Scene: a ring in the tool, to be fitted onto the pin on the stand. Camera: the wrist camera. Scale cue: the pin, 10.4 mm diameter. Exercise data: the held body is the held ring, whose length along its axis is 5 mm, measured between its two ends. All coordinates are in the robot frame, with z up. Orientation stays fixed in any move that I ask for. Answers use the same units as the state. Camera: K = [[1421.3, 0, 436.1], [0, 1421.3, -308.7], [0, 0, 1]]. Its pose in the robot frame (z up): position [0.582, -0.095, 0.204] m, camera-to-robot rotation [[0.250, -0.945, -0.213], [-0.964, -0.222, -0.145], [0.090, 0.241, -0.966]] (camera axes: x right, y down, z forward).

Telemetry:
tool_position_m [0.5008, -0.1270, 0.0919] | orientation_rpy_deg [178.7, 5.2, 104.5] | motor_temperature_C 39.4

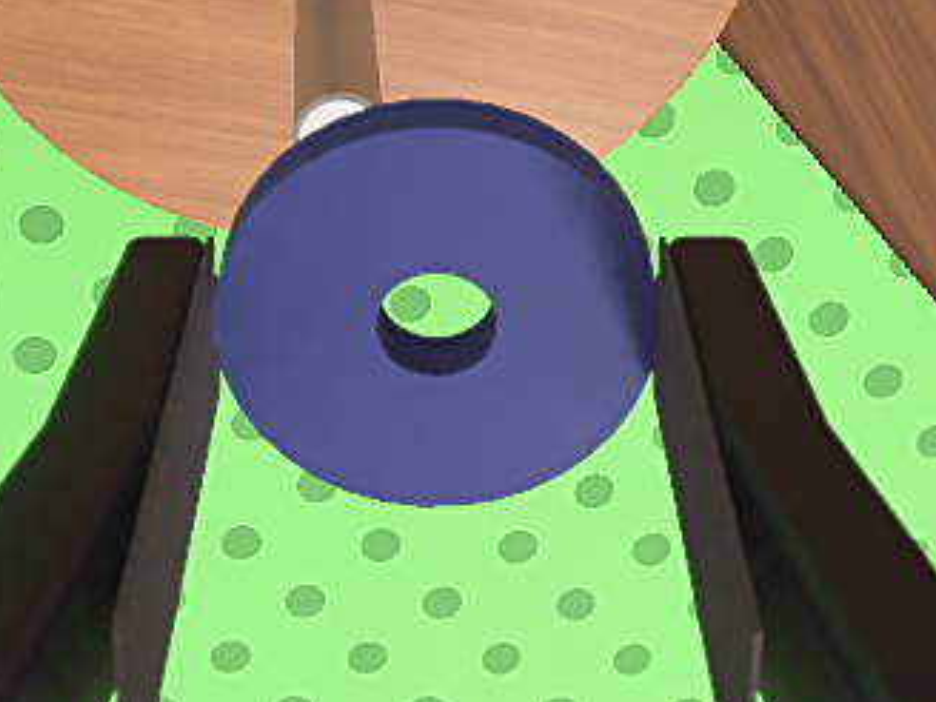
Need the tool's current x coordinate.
0.5008 m
